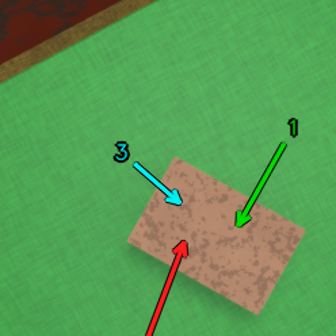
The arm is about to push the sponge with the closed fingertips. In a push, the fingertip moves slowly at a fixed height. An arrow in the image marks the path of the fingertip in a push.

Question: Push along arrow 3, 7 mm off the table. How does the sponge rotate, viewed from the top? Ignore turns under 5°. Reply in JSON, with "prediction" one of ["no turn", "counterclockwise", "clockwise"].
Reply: {"prediction": "no turn"}
